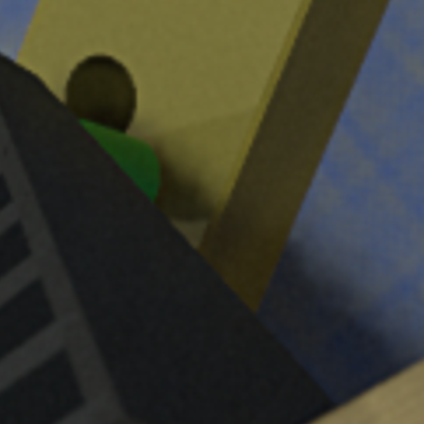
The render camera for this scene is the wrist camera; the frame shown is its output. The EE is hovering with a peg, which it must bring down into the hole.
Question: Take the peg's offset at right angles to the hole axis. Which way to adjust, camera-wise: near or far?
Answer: Far.

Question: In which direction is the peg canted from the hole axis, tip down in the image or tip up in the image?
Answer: down

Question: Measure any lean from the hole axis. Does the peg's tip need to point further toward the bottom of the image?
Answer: No

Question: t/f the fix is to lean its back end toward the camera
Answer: true

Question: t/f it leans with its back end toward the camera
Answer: false
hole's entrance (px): (99, 98)
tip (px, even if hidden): (135, 183)
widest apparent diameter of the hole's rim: 89 px
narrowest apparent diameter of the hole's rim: 72 px
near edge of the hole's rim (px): (136, 96)
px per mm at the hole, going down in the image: 8.2
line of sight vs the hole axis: 35.3 degrees
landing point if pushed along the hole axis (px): (140, 182)
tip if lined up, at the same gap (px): (94, 98)
